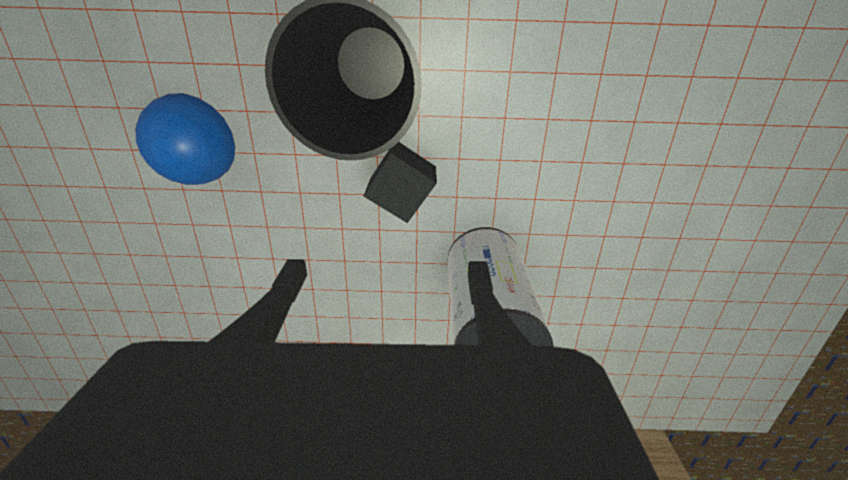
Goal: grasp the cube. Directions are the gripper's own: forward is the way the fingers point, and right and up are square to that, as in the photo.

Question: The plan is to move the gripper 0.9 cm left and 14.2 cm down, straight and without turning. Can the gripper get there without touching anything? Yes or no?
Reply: Yes

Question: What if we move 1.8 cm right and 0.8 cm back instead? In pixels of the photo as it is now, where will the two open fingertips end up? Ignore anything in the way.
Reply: [345, 278] and [514, 280]

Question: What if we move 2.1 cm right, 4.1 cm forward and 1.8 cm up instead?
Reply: [367, 192] and [505, 193]

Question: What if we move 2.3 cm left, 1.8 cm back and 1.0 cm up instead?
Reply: [226, 270] and [409, 272]

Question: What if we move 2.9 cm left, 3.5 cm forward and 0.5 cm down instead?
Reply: [269, 238] and [403, 240]

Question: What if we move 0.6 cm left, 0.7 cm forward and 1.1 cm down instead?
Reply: [300, 280] and [451, 282]

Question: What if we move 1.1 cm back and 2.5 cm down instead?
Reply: [307, 332] and [466, 334]

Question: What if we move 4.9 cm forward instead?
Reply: [331, 217] and [460, 219]

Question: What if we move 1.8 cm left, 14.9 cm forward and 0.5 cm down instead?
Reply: [337, 166] and [427, 167]
